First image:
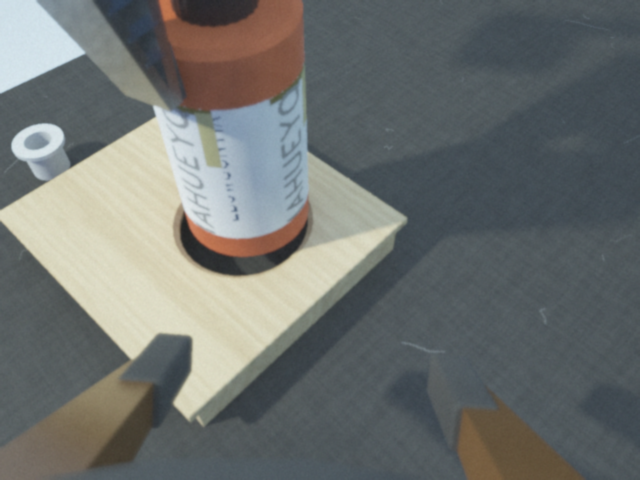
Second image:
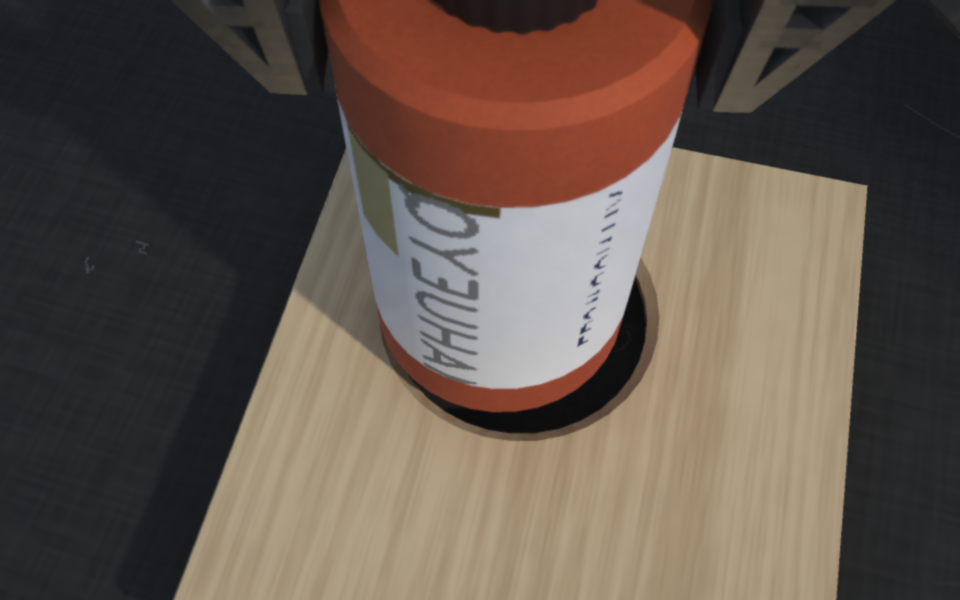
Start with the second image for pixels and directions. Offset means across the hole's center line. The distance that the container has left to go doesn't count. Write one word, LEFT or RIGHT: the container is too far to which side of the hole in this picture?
LEFT

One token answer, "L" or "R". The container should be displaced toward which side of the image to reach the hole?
R
